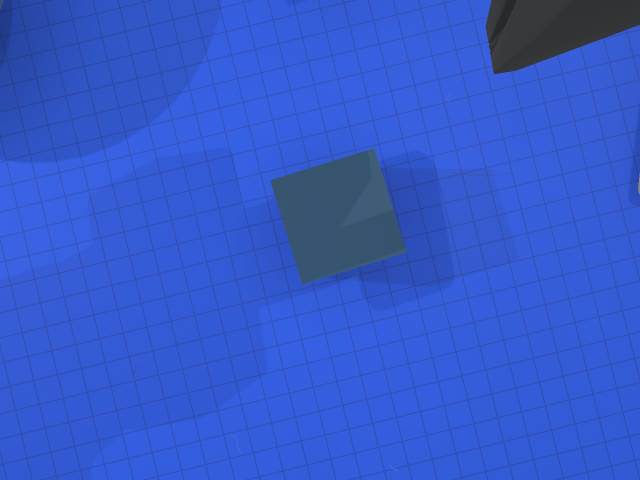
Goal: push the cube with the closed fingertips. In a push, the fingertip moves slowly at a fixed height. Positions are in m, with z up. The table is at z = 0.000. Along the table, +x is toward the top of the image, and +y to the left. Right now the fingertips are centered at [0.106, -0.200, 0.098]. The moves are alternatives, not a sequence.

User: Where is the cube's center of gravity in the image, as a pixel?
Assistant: [336, 219]

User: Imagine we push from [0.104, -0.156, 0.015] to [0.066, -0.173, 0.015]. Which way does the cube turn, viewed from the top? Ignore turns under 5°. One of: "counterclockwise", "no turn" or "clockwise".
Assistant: clockwise

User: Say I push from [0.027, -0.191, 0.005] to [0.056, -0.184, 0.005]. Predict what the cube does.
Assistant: It slides, and turns counterclockwise by about 25° (seen from above).

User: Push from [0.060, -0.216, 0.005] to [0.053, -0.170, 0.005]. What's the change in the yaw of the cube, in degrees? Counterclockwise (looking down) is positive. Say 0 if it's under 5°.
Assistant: -17

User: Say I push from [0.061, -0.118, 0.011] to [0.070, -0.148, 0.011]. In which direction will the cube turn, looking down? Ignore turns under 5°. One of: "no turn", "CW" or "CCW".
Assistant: CW
